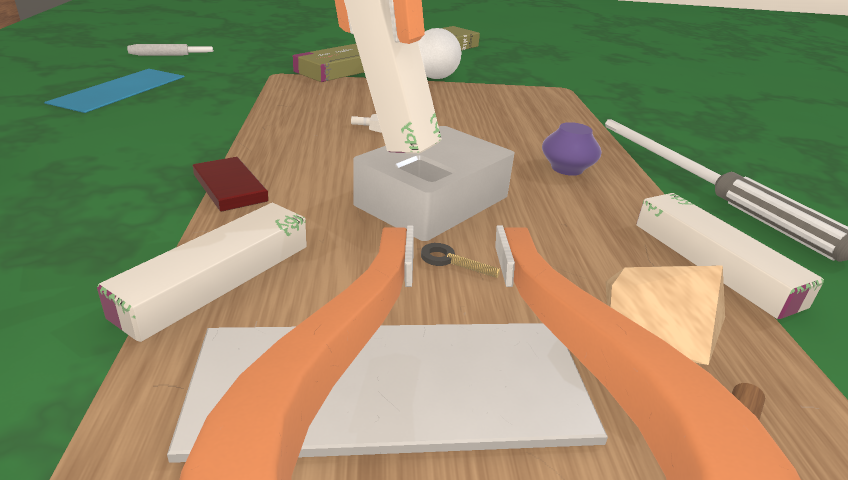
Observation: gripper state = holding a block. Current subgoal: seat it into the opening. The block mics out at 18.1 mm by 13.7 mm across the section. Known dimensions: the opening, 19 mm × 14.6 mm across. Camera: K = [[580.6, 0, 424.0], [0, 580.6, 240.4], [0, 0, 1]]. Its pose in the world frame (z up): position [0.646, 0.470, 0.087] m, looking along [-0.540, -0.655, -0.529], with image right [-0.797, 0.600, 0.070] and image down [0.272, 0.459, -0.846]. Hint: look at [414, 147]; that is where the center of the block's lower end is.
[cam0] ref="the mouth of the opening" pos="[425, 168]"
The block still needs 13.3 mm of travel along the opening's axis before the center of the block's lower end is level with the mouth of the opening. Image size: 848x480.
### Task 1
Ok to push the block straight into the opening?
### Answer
No. Swing the block's top 18.1 deg right and 5.7 deg to the near side, pivoting on its tip. Shift the block 5 mm right and 11 mm to the far side. Then slide it straight in.
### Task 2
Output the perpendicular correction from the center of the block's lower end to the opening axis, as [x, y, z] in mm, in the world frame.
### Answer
[-10.4, -5.3, 0.0]
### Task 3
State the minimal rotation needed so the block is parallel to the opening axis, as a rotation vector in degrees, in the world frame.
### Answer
[-16, -11, 0]
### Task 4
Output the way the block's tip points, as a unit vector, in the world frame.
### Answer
[-0.19, 0.27, -0.95]
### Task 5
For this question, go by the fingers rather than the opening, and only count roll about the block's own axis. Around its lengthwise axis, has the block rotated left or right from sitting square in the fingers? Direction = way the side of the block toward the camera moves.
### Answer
right
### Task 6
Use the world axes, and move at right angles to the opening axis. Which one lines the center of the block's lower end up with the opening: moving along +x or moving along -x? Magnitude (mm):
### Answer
-x, 10 mm
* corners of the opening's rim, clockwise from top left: [396, 165], [419, 156], [454, 170], [431, 180]
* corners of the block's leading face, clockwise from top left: [390, 152], [410, 141], [439, 142], [419, 153]
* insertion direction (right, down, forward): [-0.07, 0.85, 0.53]
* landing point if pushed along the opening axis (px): [412, 178]
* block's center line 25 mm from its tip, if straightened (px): [418, 83]
